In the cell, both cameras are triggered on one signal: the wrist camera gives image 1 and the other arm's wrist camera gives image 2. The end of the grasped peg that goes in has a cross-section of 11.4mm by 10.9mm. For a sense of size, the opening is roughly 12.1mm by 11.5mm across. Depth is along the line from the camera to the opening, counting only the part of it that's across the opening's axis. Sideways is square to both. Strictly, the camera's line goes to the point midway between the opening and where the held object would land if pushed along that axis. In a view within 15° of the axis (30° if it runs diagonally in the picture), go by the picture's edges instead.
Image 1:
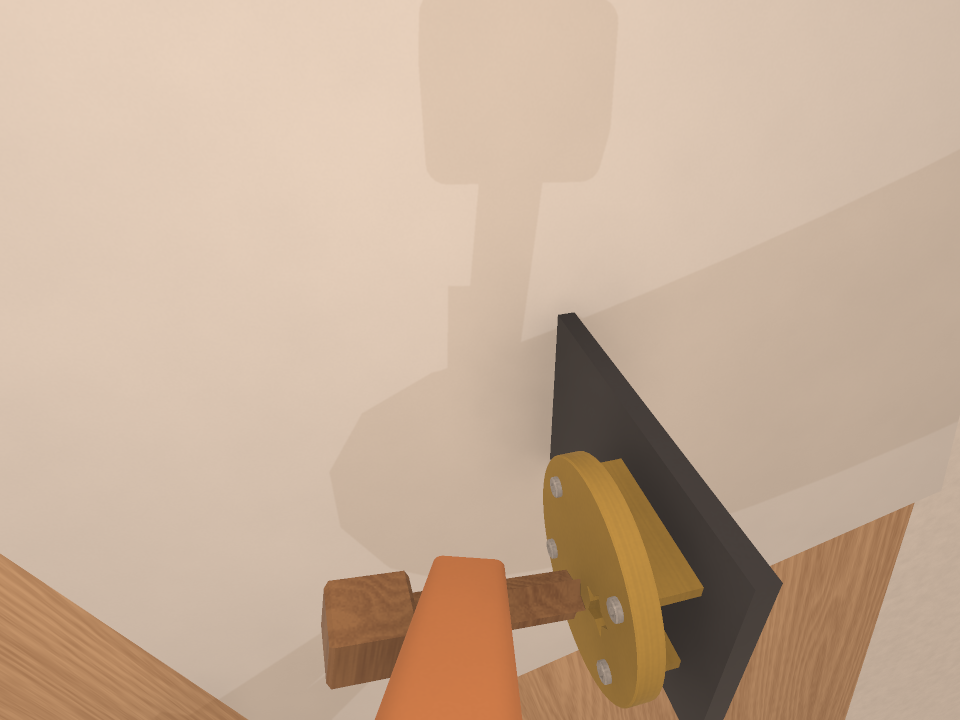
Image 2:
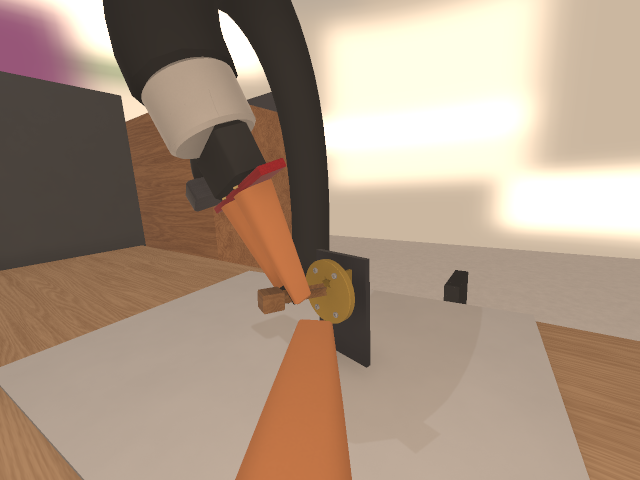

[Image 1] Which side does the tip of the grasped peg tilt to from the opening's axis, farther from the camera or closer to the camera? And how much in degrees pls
Farther, 12°

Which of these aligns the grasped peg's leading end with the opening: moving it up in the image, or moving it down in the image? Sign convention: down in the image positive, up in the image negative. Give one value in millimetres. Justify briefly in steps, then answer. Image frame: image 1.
Tip at (574, 593), opening at (596, 610)
Gap along the axis ≈ 3.2 mm
Pushed straight in, it lands at (586, 590)
Its miss has a component of 21.8 px up in the image
Scale that way ≈ 4.52 px/mm
Offset = 21.8 / 4.52 = 4.8 mm
=> 4.8

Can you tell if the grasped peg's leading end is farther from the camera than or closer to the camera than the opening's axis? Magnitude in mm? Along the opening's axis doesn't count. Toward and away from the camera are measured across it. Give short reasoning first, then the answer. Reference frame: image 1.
Image 1: tip at (574, 593), opening at (596, 610)
Image 2: tip at (324, 289), opening at (326, 282)
Let g be the gap along the axis, d the offset away from image 1's camera, and s the offset downward in image 1
s ≈ -4.8 mm
In image 1 it looks 3.9 mm out along the axis: 0.96 g + 0.28 d = 3.9
In image 2 it looks 5.2 mm across the axis (down is positive): 0.83 d - 0.55 s = 5.2
Solving: g = 3.2 mm, d = 3.1 mm
=> Farther, 3.1 mm

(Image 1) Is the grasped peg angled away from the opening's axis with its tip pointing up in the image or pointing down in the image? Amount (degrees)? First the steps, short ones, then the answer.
Tip at (574, 593)
50 mm back along its center line: (369, 627)
If it were straight, that would be at (369, 644)
The difference has a component of 14.8 px up in the image
At about 4.88 px/mm, that's 14.8 / 4.88 = 3.0 mm
Its rear end leans asin(3.0 / 50) = 3° that way, so its tip points down in the image
=> Down, 3°

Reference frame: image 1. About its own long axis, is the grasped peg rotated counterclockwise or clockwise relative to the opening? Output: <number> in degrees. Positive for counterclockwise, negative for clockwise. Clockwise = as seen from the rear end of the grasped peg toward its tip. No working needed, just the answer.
-2

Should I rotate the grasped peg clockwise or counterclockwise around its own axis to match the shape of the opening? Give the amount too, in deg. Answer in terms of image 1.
Counterclockwise, 2°
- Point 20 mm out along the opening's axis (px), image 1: (515, 631)
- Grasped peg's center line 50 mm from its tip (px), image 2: (271, 299)
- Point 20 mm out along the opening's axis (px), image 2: (309, 288)
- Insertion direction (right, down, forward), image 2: [0.74, -0.16, 0.65]
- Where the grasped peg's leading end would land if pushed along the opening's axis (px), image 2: (326, 288)

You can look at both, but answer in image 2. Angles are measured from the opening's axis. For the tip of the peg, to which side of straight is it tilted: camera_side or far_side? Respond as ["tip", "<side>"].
["tip", "camera_side"]

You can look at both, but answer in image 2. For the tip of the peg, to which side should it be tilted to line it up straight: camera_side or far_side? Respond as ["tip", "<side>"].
["tip", "far_side"]

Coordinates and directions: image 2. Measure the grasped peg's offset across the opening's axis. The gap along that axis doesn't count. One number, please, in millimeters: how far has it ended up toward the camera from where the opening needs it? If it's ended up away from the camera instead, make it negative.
-2.4 mm
